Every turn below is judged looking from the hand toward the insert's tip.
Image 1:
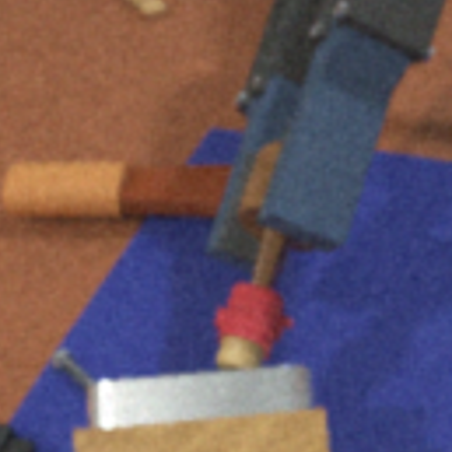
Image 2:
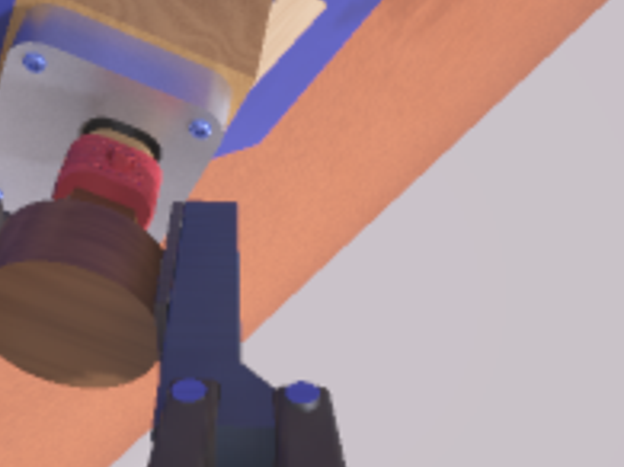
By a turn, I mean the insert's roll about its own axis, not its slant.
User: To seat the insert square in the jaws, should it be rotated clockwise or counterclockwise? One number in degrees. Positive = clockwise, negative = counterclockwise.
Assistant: -24
